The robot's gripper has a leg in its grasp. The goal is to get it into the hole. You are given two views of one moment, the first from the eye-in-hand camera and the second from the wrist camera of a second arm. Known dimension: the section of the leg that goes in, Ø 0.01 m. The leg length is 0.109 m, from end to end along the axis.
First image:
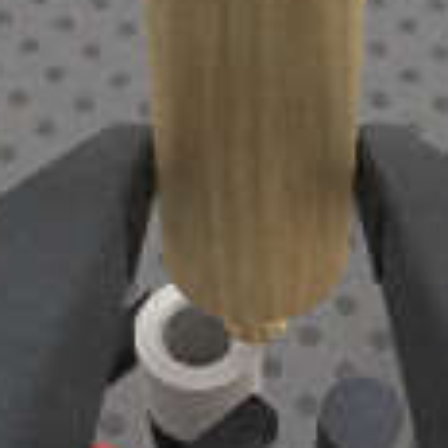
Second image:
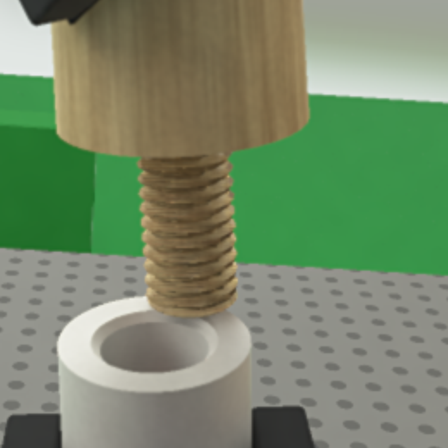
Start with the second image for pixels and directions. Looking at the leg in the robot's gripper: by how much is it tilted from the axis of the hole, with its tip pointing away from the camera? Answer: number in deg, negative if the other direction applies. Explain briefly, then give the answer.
If it were straight, the leg would be seen about 64° from end-on
It's seen about 65° from end-on
Its back end leans 65 - 64 = 1° away from the camera, so its tip points toward the camera
So: -1

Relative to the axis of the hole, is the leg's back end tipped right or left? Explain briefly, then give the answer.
Tip at (192, 298)
30 mm back along its center line: (176, 20)
If it were straight, that would be at (187, 21)
The difference has a component of 10.1 px left
At about 9.9 px/mm, that's 10.1 / 9.9 = 1.0 mm
Its back end leans asin(1.0 / 30) = 2° that way, so its tip points right
So: left

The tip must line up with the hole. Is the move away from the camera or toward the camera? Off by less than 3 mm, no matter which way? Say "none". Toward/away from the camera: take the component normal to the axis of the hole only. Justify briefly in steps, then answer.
The second image: tip at (192, 298), hole at (154, 339)
The first image: tip at (255, 317), hole at (197, 332)
Let g be the gap along the axis, d the offset away from the second image's camera, and s the offset to the right in the second image
s ≈ 4.0 mm
In the second image it looks 4.1 mm out along the axis: 0.88 g + 0.47 d - 0.01 s = 4.1
In the first image it looks 8.9 mm across the axis (right is positive): 0.81 d + 0.59 s = 8.9
Solving: g = 0.4 mm, d = 8.1 mm
So: toward

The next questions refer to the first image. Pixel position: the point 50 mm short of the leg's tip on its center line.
(254, 98)

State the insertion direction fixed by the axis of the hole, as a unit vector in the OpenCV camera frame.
[0.00, 0.72, 0.70]

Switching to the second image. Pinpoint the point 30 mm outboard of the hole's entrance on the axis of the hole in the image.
(146, 43)

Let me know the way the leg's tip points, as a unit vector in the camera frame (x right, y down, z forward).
[0.06, 0.98, 0.17]

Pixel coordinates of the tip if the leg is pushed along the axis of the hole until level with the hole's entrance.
(192, 301)

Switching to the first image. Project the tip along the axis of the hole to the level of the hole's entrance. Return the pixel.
(255, 318)

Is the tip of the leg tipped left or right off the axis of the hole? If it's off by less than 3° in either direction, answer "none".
none
